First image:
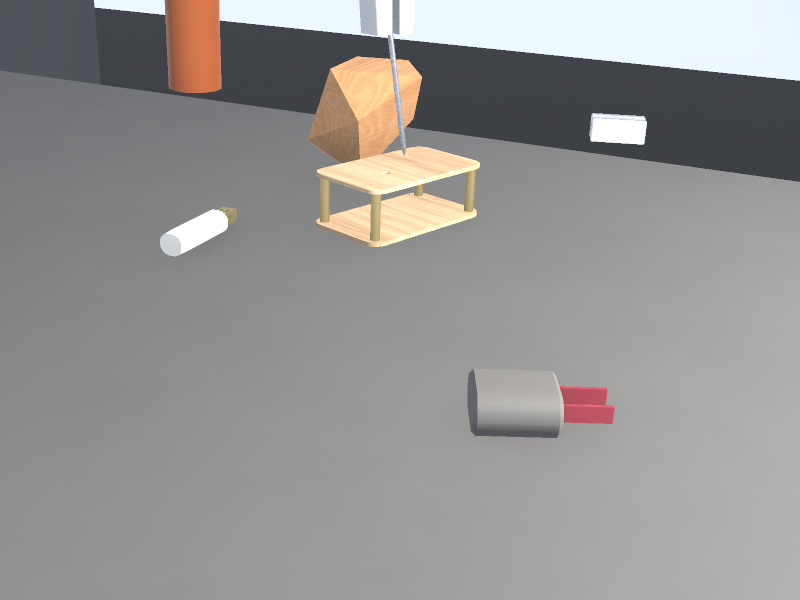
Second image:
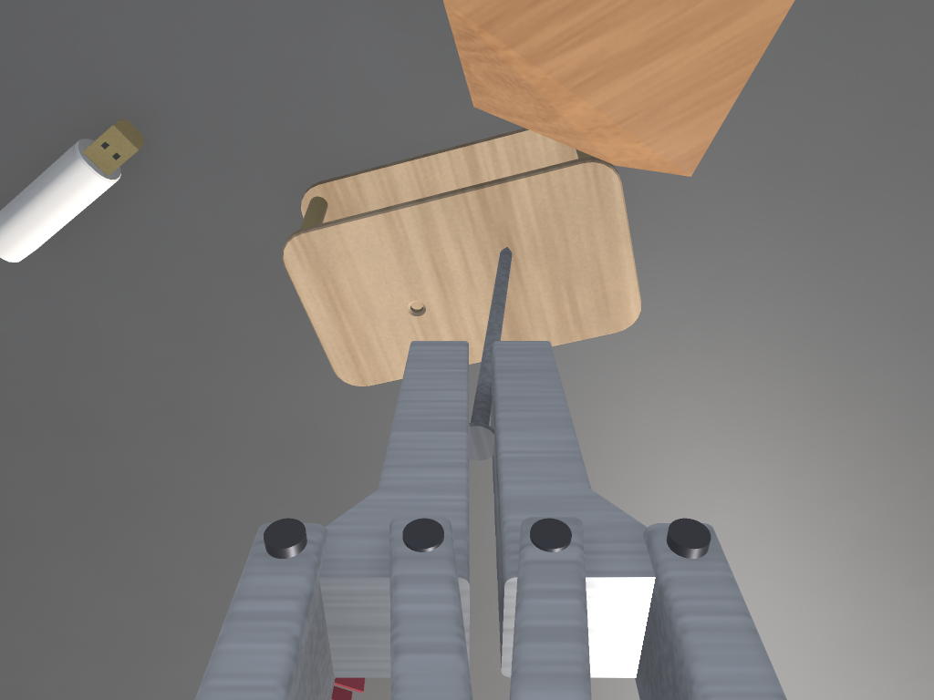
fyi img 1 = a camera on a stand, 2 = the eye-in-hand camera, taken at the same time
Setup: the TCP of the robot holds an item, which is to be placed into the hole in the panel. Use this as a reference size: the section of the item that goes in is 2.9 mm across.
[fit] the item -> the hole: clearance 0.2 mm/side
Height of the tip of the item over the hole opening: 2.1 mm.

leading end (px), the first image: (404, 155)
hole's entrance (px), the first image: (385, 172)
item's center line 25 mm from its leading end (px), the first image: (399, 109)
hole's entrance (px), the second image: (416, 308)
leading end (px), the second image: (507, 247)
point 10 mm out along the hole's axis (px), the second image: (414, 330)
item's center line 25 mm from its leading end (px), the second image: (500, 291)
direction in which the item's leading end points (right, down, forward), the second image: [0.10, -0.49, 0.87]
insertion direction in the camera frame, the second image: [0.00, -0.59, 0.81]
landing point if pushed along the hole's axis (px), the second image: (506, 243)
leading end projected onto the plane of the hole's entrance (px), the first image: (404, 159)
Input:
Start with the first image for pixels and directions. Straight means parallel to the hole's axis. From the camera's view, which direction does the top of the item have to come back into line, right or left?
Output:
Right
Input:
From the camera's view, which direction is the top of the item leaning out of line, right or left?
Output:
Left
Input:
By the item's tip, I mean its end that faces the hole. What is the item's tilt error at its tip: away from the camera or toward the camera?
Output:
The tip is off by 3° toward the camera.
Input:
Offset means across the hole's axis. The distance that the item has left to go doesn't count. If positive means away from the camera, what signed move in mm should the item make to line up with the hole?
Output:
-27.7 mm
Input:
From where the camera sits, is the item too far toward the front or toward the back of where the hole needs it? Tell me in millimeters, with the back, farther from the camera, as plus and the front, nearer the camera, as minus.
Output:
+27.7 mm
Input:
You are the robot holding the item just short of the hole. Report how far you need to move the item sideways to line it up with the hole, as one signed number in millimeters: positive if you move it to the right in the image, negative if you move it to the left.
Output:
-9.6 mm
